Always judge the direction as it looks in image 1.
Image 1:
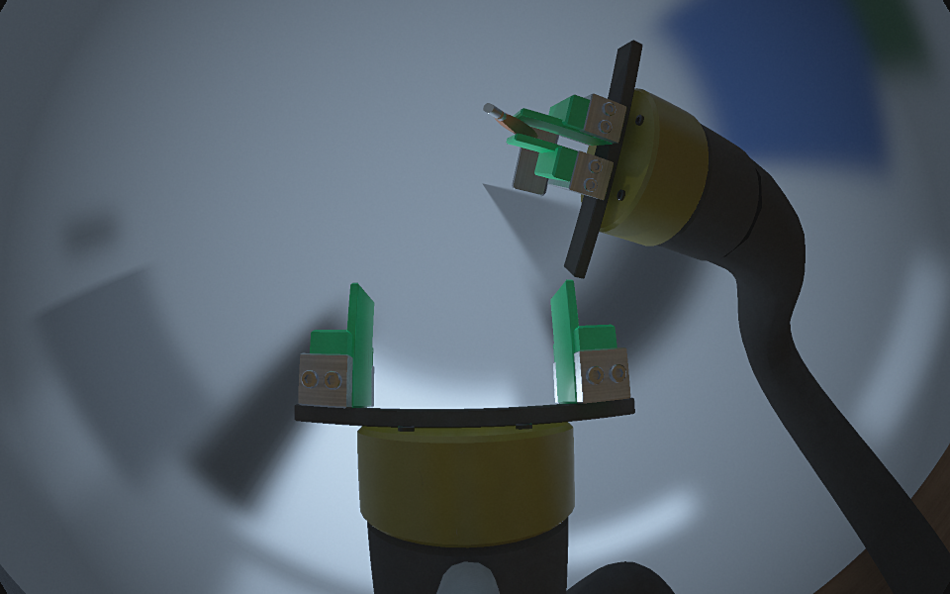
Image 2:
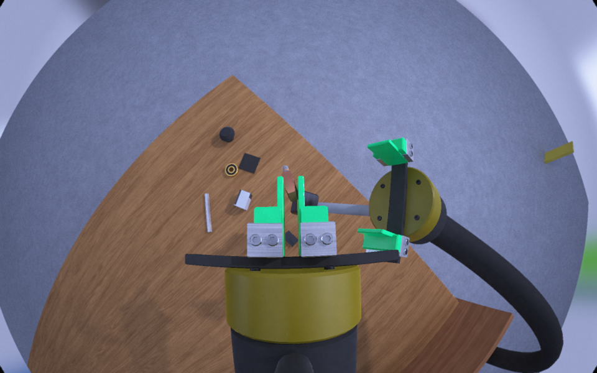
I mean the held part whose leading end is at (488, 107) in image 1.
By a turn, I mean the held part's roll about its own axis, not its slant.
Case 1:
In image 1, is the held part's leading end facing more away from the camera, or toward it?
Toward

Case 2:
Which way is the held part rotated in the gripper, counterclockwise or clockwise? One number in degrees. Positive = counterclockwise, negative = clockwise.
-16
